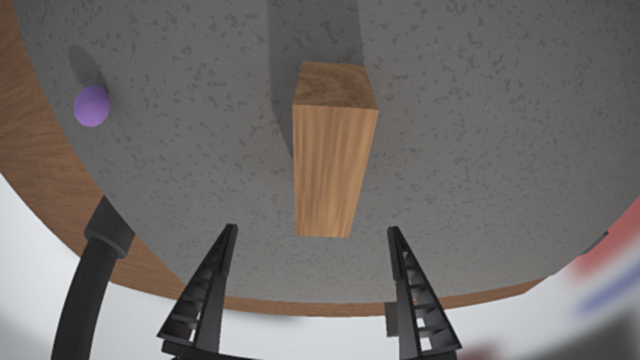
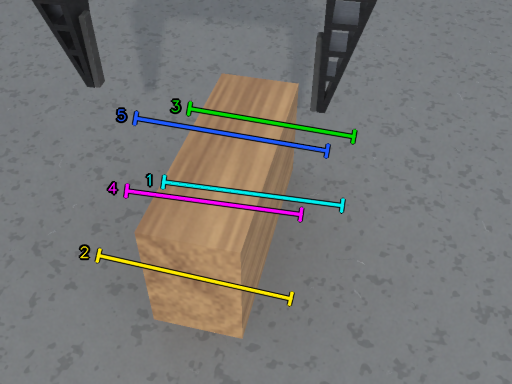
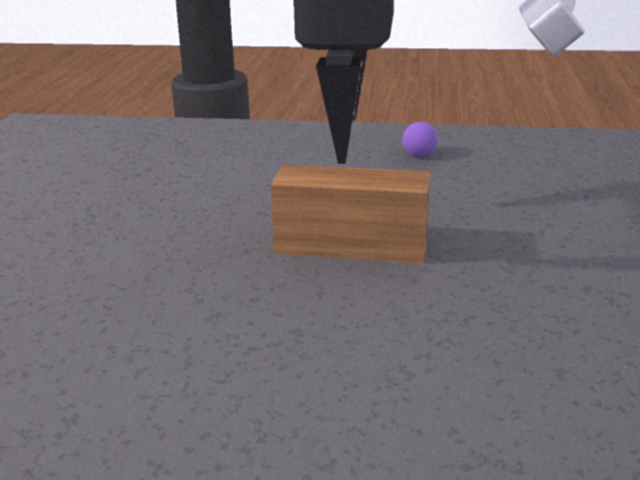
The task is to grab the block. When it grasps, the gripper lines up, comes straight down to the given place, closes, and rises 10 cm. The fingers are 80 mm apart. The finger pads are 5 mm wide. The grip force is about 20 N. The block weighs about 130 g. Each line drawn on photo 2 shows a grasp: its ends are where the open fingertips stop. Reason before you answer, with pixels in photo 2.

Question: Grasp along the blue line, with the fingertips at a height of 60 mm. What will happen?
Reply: Open fingertips: (135, 118) and (327, 150)
Way in: clear.
Between the pads: nothing. They close 7 mm short of it.
Answer: The fingers miss it, and close on air.
